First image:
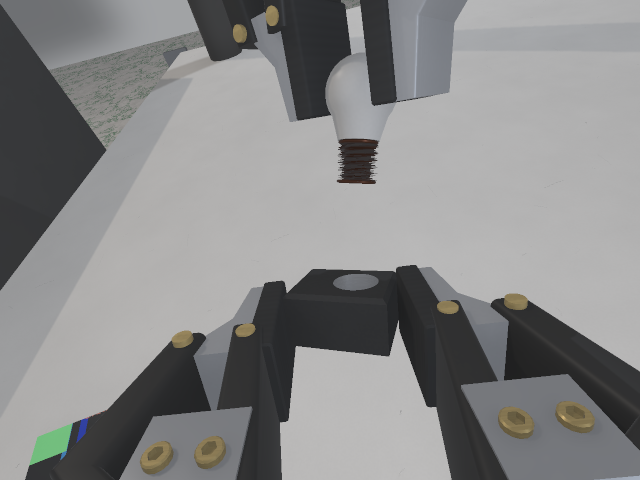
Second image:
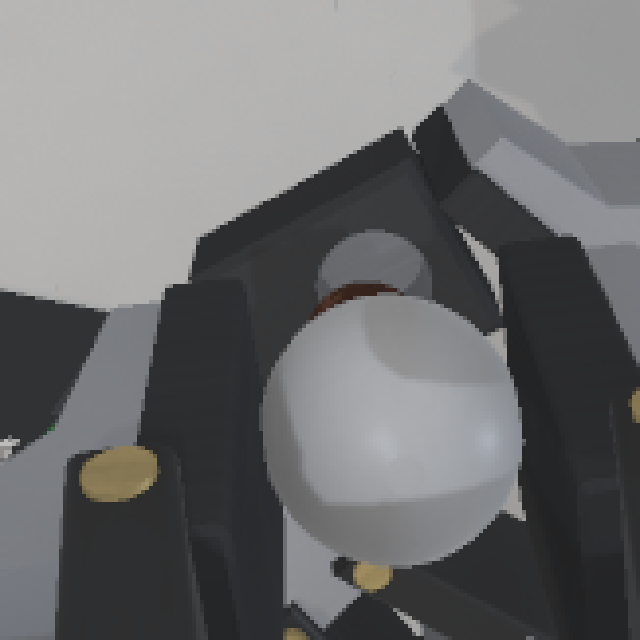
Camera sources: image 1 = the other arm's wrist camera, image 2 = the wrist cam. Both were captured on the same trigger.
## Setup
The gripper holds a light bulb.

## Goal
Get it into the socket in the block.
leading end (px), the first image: [356, 183]
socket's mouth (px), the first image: [355, 281]
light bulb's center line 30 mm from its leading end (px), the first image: [362, 73]
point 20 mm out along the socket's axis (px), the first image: [351, 215]
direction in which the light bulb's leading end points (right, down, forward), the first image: [-0.04, 0.98, 0.18]
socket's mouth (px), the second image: [374, 286]
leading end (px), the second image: [364, 340]
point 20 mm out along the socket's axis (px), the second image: [384, 356]
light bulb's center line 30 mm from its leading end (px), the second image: [397, 451]
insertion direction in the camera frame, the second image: [0.02, -0.21, 0.98]
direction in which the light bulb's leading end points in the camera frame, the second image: [-0.02, -0.08, 1.00]
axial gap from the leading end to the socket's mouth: 28.5 mm
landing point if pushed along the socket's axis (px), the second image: [354, 243]
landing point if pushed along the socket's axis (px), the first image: [361, 274]
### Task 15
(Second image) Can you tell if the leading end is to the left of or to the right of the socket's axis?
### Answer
left
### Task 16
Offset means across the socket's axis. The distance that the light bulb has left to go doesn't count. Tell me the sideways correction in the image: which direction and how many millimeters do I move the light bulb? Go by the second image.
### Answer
Right, 1.7 mm
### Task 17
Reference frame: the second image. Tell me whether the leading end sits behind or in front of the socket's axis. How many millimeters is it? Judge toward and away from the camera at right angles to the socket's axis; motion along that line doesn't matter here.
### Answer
in front, 5.6 mm
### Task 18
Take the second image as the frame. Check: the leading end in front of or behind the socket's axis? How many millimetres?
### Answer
in front, 5.6 mm
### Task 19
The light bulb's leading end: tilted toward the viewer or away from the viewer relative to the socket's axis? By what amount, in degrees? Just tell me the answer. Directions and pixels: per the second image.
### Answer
away, 7°
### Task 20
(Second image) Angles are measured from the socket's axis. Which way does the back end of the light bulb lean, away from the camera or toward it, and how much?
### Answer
Toward the camera, 7 degrees.
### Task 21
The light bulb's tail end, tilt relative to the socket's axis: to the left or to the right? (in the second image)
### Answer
right
